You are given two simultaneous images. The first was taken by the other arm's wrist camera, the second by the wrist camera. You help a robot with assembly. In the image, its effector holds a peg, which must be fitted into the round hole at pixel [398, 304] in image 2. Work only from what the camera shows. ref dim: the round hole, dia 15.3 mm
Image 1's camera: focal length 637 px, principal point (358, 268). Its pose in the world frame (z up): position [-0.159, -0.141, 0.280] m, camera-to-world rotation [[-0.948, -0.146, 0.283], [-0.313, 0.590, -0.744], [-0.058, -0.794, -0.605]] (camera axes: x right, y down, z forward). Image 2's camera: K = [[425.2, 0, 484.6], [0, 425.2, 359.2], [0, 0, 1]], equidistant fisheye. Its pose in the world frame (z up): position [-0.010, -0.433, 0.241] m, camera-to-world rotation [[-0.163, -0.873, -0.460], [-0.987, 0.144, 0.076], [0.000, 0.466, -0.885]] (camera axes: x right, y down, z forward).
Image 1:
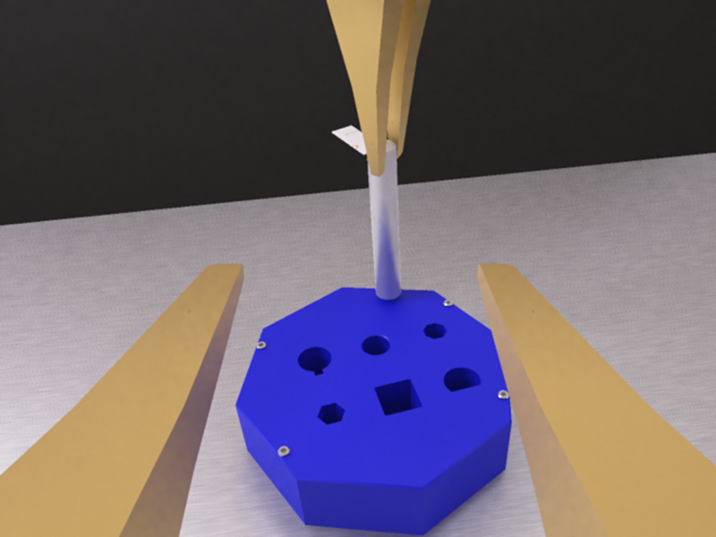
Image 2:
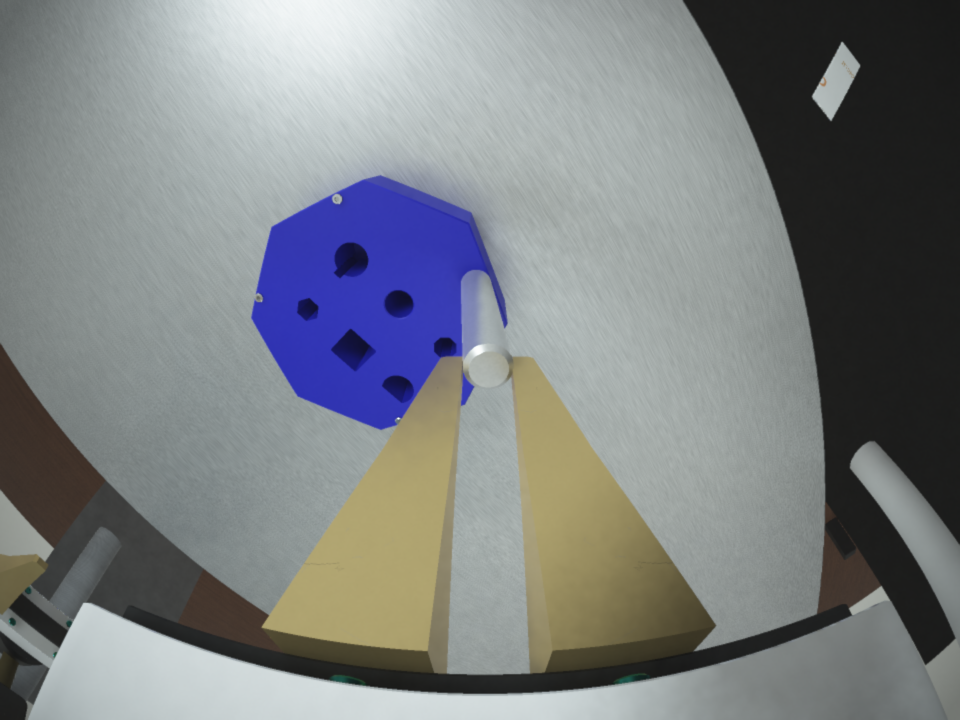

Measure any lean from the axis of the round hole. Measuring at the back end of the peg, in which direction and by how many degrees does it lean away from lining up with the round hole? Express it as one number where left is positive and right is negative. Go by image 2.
-2.5°
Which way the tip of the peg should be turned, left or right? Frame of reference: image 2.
It should be turned to the right.
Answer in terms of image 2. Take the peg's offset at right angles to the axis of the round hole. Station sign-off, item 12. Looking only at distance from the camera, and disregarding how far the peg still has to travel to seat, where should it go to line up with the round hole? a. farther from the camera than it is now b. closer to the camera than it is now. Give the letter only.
a
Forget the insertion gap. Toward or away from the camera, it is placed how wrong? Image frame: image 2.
Too much toward the camera
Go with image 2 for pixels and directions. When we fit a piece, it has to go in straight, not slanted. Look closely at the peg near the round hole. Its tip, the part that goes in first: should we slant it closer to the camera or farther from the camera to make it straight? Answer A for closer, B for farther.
A
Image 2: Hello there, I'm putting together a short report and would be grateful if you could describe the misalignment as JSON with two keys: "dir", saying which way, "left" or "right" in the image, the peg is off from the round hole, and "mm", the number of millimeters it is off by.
{"dir": "right", "mm": 33.9}
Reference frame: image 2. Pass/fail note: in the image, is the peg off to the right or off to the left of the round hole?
Off to the right
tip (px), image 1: (388, 294)
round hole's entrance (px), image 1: (375, 344)
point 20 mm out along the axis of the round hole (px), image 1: (374, 317)
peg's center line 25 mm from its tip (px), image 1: (386, 258)
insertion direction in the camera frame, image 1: [0.06, 0.79, 0.61]
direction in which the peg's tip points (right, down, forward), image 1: [0.07, 0.83, 0.55]
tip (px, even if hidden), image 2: (475, 283)
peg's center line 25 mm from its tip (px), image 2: (478, 298)
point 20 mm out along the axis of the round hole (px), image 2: (391, 319)
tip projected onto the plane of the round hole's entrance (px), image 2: (476, 282)
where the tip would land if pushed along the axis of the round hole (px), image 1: (388, 296)
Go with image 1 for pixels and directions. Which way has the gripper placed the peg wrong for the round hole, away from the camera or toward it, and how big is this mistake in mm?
Away from the camera, 40.6 mm.
